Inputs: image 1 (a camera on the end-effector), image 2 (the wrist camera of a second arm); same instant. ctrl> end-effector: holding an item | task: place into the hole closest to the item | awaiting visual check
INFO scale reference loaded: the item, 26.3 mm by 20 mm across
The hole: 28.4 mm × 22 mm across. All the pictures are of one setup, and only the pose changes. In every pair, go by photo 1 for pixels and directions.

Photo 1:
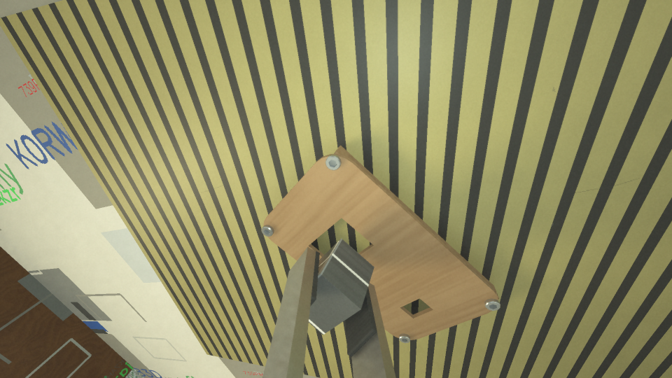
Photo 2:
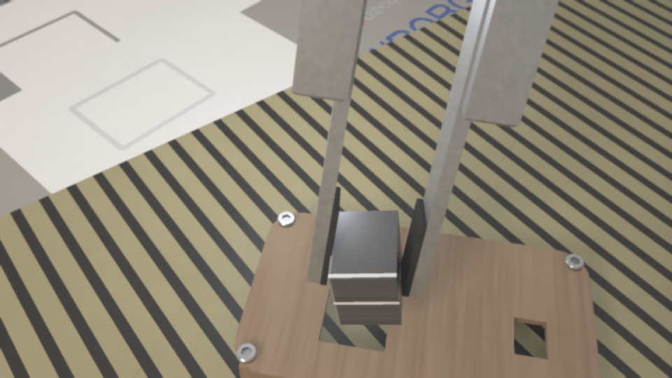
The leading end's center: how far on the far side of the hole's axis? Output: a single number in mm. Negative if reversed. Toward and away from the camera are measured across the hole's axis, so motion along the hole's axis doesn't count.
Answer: 1
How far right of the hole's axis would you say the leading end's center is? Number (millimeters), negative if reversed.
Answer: 4
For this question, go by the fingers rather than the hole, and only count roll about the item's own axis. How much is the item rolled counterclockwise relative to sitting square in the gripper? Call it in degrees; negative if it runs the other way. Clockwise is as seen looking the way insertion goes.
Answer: 0
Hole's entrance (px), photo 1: [339, 245]
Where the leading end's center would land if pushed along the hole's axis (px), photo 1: [346, 249]
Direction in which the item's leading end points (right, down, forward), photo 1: [0.34, -0.37, 0.87]

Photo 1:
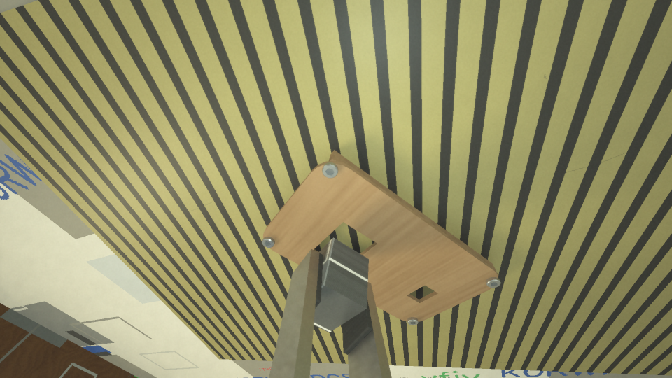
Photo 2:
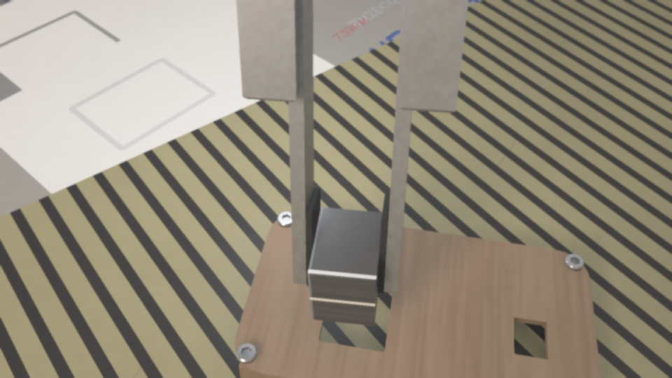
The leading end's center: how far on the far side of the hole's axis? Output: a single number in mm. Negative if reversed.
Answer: -2
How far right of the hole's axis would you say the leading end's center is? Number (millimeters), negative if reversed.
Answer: -3
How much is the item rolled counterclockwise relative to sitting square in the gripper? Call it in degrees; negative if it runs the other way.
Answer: 0
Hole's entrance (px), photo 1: [343, 247]
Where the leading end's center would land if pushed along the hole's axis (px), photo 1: [337, 244]
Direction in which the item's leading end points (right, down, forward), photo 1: [0.14, -0.54, 0.83]

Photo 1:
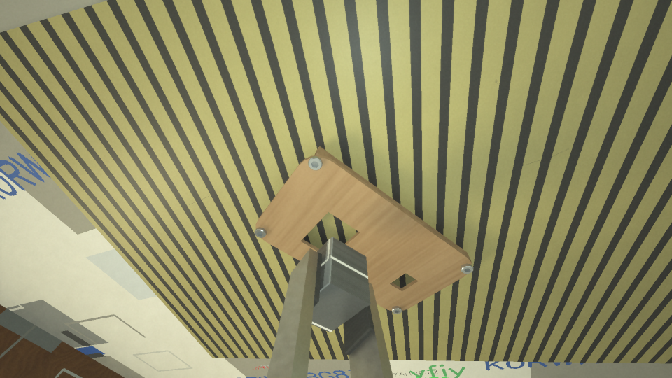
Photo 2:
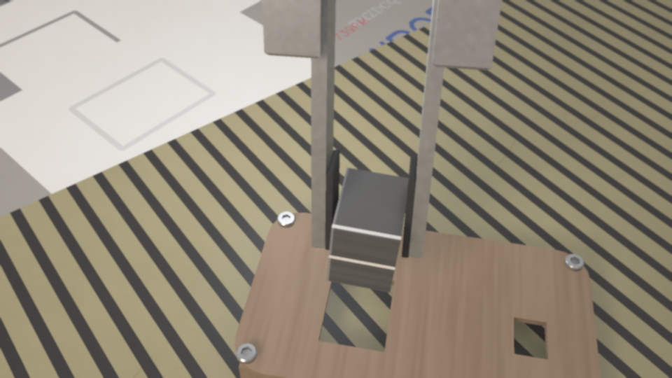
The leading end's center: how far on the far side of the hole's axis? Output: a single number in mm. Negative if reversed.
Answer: -6
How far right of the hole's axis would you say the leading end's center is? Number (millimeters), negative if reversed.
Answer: 3
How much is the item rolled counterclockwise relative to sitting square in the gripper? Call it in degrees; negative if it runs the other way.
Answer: -3
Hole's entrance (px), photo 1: [329, 237]
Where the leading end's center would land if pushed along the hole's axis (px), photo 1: [336, 230]
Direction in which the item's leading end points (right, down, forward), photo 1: [0.03, -0.52, 0.85]
